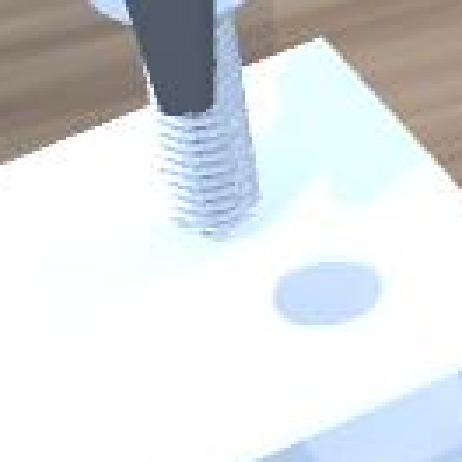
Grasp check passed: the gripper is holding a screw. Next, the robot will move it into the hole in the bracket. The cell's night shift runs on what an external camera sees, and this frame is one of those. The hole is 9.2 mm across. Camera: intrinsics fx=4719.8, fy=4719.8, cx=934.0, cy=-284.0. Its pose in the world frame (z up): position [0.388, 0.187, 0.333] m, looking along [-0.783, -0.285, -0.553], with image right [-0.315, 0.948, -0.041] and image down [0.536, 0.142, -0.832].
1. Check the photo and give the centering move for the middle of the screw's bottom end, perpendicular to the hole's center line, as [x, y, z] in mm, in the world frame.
[4.1, 11.8, 0.0]

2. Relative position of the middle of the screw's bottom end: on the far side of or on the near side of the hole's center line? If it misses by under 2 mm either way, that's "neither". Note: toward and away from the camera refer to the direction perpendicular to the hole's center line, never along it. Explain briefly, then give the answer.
Tip at (214, 204), hole at (326, 283)
Gap along the axis ≈ 2.5 mm
Pushed straight in, it lands at (218, 227)
Its miss has a component of 72.8 px to the far side
Scale that way ≈ 7.6 px/mm
Offset = 72.8 / 7.6 = 9.6 mm
So: Far side

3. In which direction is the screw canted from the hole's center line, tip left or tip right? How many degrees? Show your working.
Tip at (214, 204)
10 mm back along its center line: (199, 110)
If it were straight, that would be at (199, 110)
The difference has a component of 0.0 px left
At about 12.27 px/mm, that's 0.0 / 12.27 = 0.0 mm
Its tail end leans asin(0.0 / 10) = 0° that way
So: 0°

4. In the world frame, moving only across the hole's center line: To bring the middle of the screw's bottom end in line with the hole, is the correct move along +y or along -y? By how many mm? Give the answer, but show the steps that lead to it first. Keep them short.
Move right ≈ 8.1 mm, along [-0.51, 0.86, 0.00]
Move to the far side ≈ -9.6 mm, along [-0.86, -0.51, 0.00]
y: 8.1 × 0.86 + -9.6 × -0.51 = 11.9 mm
So: 11.9 mm +y

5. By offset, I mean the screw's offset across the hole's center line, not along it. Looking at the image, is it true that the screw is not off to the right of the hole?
Yes

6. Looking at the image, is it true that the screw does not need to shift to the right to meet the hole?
No

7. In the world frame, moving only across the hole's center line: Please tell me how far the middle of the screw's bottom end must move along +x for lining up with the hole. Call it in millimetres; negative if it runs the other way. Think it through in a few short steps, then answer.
Move right ≈ 8.1 mm, along [-0.51, 0.86, 0.00]
Move to the far side ≈ -9.6 mm, along [-0.86, -0.51, 0.00]
x: 8.1 × -0.51 + -9.6 × -0.86 = 4.1 mm
So: +4.1

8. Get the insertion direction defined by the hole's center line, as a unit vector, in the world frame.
[0.00, 0.00, -1.00]

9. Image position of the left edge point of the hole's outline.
(271, 292)
